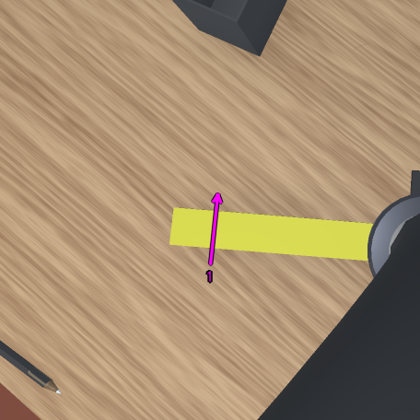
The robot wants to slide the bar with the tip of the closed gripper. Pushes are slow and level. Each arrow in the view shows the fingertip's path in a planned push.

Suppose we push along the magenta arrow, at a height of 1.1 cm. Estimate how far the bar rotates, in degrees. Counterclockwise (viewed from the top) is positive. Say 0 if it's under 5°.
-27
